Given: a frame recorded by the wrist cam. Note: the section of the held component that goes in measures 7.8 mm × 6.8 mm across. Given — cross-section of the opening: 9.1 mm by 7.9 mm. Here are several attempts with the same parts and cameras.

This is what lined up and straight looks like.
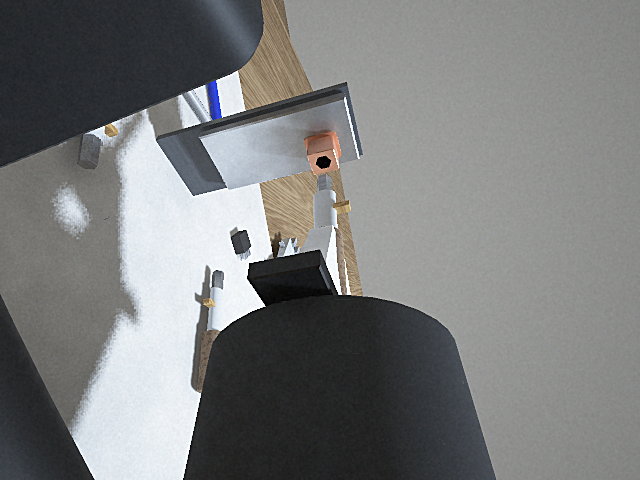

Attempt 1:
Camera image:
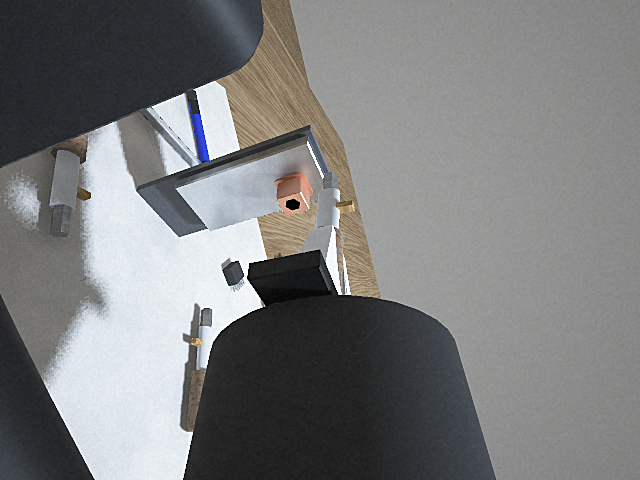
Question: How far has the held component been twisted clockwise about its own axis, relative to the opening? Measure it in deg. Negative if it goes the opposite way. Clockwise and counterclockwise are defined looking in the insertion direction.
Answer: 5

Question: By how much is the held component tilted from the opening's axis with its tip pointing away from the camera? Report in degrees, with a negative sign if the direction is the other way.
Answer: -2

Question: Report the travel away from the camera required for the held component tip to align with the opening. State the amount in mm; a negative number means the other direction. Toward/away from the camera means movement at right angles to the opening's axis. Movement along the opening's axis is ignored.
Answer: 20.8

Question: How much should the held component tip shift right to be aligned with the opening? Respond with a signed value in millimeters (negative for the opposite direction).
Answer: -20.2

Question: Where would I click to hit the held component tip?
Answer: (330, 177)

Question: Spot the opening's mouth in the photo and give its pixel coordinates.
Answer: (292, 204)

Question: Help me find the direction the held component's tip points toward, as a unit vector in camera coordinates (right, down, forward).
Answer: [0.07, -0.74, 0.67]

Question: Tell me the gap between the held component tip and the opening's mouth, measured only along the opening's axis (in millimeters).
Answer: 2.1 mm

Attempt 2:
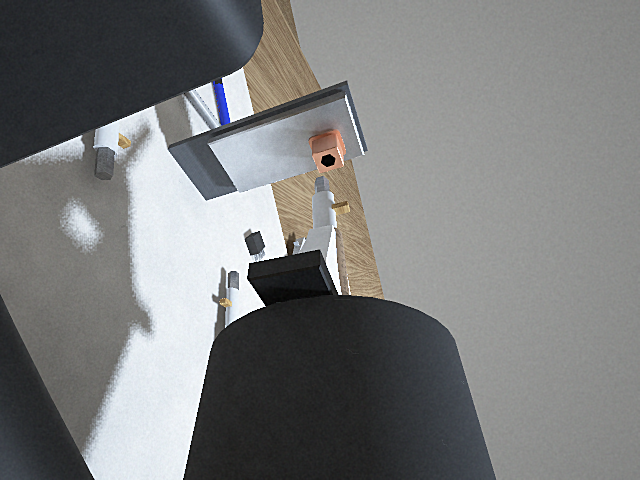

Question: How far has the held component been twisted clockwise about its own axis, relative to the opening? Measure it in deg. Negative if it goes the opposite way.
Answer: 4

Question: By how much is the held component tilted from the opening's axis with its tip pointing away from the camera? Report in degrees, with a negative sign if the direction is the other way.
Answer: 1

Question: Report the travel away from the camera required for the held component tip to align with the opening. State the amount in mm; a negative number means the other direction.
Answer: 0.9

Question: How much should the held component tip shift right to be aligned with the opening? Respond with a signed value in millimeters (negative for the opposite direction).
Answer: 4.1

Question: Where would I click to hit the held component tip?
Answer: (321, 181)

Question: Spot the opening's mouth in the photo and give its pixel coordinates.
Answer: (328, 160)

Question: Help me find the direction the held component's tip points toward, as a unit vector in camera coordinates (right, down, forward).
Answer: [-0.03, -0.70, 0.71]

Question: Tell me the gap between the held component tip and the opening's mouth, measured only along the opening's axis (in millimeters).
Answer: 20.5 mm

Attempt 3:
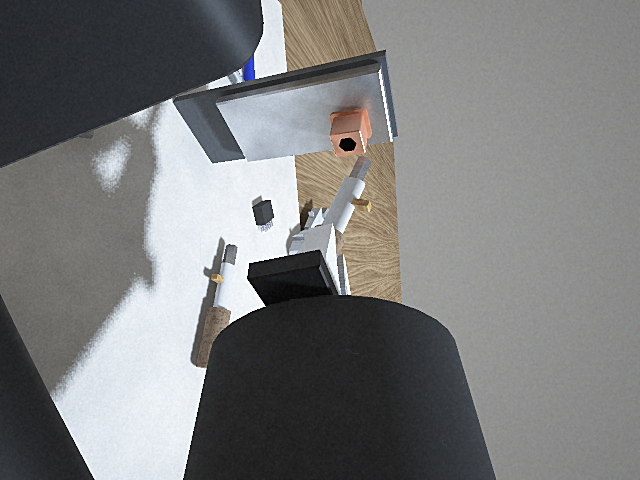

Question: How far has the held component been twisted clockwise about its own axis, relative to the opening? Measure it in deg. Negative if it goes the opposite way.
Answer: 1

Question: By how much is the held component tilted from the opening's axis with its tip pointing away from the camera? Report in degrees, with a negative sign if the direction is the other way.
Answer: -12

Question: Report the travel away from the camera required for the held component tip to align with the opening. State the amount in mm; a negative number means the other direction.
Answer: -3.5

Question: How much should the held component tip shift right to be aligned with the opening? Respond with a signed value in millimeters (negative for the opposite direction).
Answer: -9.1

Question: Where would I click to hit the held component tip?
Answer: (364, 160)

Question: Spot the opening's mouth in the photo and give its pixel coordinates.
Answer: (347, 144)

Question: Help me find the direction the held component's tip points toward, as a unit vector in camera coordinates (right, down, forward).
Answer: [0.41, -0.83, 0.37]

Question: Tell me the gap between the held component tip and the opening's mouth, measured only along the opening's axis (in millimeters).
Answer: 6.1 mm

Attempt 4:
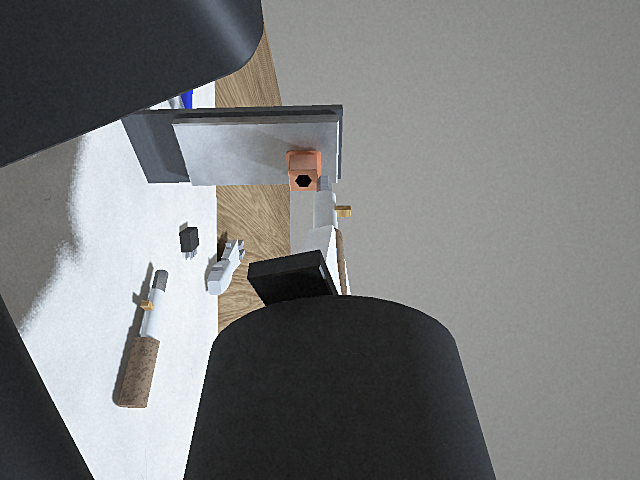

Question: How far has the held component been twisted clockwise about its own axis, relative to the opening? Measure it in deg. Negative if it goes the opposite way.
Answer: 0

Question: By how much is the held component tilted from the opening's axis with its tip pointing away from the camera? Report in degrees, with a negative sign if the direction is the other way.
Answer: 1

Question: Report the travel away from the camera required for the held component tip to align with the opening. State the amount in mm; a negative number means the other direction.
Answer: 1.0

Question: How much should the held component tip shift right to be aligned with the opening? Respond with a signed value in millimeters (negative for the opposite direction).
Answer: -10.9

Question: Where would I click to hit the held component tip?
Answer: (324, 180)

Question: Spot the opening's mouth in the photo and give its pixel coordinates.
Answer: (303, 180)

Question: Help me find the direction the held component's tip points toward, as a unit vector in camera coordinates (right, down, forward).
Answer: [0.00, -0.71, 0.70]

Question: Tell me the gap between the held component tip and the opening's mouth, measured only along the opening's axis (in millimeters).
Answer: 0.9 mm

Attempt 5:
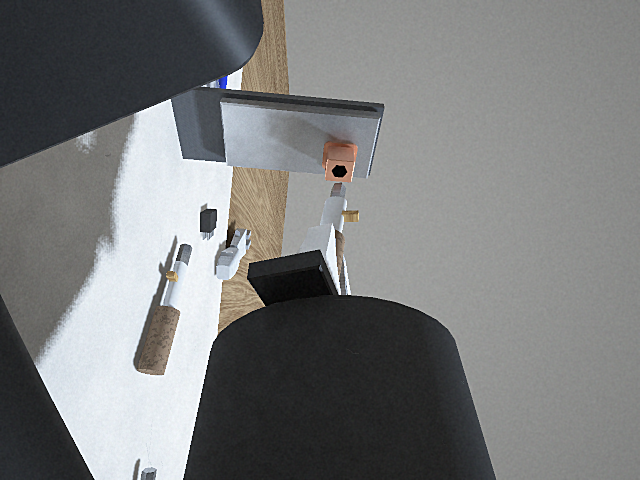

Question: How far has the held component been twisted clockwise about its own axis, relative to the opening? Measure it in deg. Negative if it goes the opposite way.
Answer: -13

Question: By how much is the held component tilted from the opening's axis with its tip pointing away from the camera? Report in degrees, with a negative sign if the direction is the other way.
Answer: 4

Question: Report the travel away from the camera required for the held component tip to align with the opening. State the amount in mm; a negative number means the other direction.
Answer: -2.2

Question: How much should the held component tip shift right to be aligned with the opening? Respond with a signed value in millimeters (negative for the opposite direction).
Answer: 0.3

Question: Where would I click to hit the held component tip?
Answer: (339, 187)

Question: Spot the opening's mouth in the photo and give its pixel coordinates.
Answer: (339, 171)

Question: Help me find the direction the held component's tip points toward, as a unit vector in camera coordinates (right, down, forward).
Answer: [0.16, -0.65, 0.74]

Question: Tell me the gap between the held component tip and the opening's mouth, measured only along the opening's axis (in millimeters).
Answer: 12.2 mm
